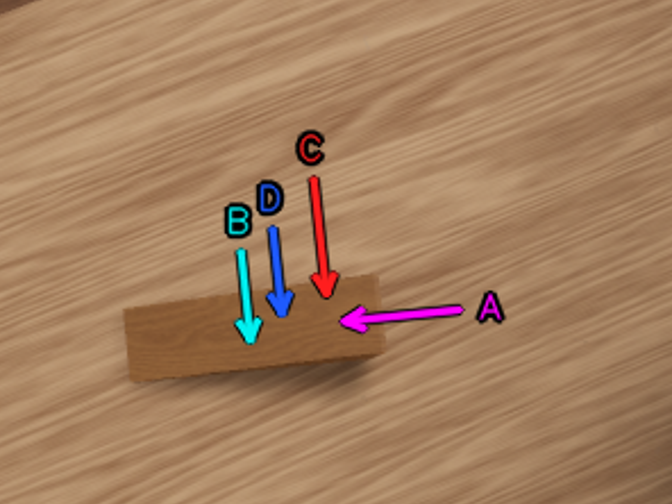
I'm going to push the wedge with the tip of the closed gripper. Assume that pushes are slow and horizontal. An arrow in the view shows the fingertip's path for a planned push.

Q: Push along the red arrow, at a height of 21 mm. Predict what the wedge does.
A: It slides, and turns clockwise by about 15° (seen from above).
